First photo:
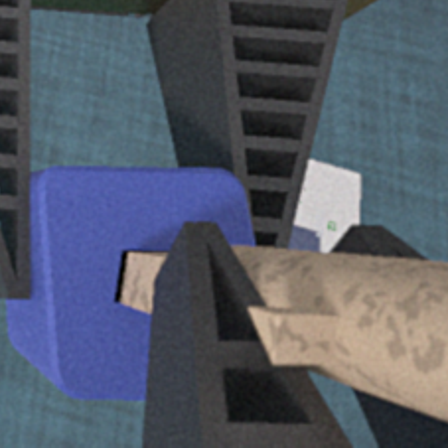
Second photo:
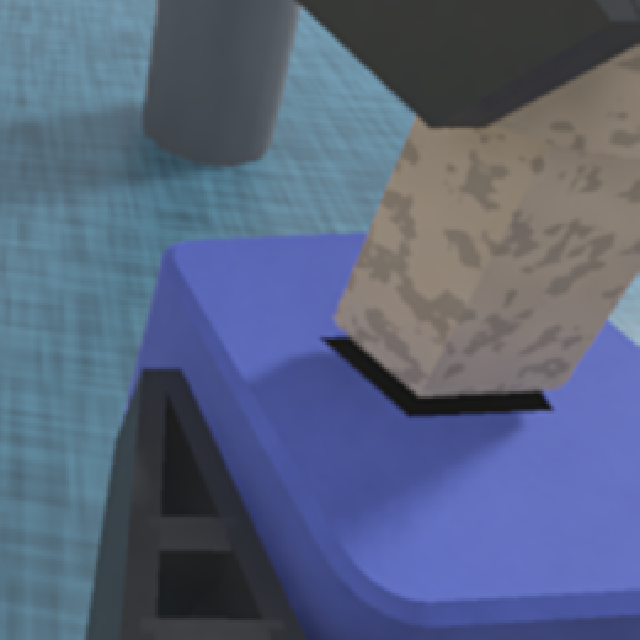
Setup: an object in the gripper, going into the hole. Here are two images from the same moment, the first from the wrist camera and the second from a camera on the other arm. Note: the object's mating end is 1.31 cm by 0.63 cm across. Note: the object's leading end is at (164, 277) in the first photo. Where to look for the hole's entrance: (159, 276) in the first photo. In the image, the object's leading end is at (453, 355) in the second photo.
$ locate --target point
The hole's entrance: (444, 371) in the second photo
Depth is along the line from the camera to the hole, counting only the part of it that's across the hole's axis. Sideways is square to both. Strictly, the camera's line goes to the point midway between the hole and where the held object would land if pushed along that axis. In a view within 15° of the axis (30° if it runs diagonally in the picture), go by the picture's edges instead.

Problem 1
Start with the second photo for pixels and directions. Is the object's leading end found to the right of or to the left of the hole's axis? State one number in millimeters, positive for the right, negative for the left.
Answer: 0.0
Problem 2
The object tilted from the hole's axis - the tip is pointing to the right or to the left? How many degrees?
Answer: 0°
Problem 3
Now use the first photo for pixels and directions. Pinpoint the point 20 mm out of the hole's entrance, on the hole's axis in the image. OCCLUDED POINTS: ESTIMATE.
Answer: (240, 293)
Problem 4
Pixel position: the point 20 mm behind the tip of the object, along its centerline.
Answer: (248, 295)
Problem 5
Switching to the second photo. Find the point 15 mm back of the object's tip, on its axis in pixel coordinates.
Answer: (549, 174)
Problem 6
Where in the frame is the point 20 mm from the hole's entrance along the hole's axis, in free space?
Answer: (576, 124)
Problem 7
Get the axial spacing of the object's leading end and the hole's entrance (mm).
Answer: 1.6
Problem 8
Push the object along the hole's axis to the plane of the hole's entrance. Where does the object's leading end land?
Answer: (444, 371)
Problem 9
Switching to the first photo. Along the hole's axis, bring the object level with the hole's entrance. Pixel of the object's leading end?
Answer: (159, 276)
